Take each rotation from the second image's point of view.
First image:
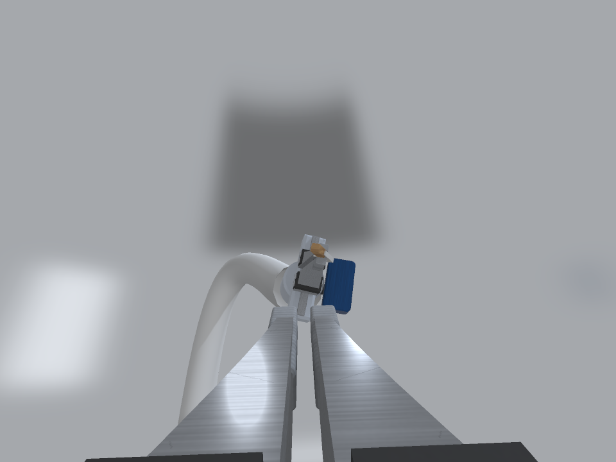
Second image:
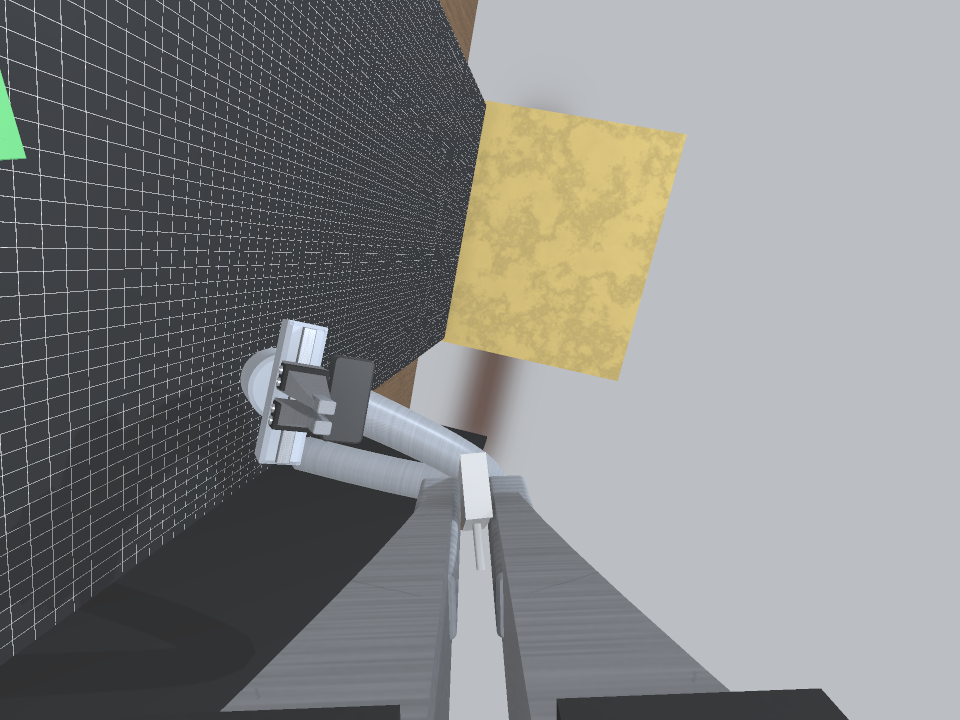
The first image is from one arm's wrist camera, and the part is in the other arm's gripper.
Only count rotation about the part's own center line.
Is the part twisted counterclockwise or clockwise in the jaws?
Counterclockwise
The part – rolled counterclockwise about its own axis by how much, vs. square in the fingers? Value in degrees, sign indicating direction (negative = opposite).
4
